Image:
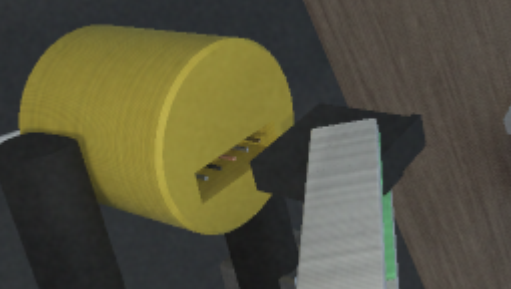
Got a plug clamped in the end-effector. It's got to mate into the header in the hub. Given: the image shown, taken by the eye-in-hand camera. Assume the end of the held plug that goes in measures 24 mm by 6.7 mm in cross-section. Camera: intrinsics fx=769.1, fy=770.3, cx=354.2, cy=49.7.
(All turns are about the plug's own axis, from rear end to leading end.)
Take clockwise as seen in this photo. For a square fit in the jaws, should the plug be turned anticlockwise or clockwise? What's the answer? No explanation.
Anticlockwise
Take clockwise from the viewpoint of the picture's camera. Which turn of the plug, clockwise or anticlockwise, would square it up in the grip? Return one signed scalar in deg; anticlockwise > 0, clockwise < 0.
3
